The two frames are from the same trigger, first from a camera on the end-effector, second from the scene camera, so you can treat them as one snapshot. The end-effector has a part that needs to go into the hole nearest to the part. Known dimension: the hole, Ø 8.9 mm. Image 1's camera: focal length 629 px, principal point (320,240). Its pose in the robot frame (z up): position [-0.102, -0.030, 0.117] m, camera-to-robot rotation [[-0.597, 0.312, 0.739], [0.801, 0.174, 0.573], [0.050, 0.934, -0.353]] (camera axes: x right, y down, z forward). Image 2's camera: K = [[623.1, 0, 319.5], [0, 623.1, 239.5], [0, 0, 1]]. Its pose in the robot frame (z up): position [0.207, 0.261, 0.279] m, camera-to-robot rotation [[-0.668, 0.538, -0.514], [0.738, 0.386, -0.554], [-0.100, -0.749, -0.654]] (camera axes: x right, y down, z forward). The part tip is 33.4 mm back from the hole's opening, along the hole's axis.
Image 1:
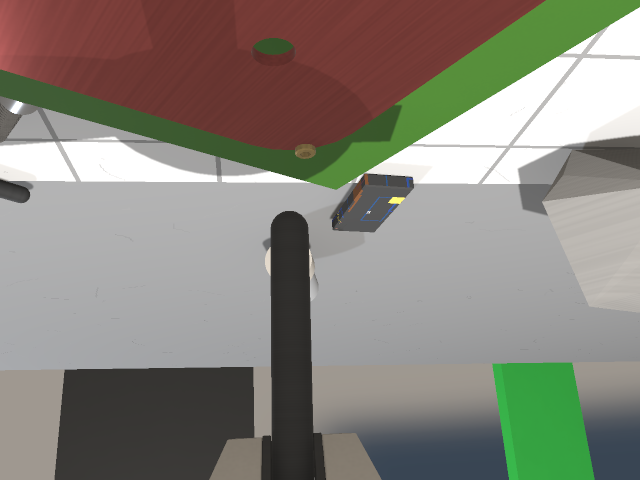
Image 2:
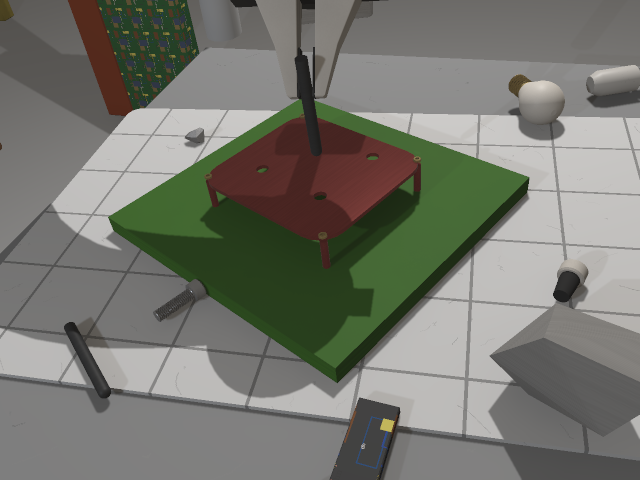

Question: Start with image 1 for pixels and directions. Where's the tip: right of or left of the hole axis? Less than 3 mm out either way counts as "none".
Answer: none
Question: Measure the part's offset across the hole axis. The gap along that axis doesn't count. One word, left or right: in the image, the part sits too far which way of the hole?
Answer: right
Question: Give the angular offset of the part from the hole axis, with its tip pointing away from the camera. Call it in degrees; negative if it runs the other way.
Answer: -5
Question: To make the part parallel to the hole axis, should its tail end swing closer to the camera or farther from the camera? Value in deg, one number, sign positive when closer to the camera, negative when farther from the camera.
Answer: +5
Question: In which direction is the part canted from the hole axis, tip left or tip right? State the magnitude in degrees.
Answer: right, 1°
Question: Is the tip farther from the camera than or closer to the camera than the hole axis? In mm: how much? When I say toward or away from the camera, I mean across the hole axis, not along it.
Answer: farther, 2.9 mm
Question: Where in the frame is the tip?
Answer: (289,211)
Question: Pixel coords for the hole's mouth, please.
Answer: (273,52)
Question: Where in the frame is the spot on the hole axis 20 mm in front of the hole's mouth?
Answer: (276,140)
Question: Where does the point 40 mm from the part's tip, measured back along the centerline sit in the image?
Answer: (292,438)
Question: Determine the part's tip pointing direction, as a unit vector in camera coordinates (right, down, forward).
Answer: [-0.03, -0.96, 0.27]
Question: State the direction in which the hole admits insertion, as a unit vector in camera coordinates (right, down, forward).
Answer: [-0.05, -0.93, 0.35]
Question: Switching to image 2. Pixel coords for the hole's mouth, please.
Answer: (320,195)
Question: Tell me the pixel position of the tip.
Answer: (317,154)
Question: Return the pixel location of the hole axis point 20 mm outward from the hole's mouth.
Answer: (316,170)
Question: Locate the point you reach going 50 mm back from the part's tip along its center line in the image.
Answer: (305,83)
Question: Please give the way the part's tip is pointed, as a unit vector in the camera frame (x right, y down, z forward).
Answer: [0.13, 0.69, 0.71]
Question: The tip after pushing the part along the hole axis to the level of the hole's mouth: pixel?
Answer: (322,198)
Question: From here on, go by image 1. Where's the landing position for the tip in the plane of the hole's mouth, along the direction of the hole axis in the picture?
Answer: (283,61)
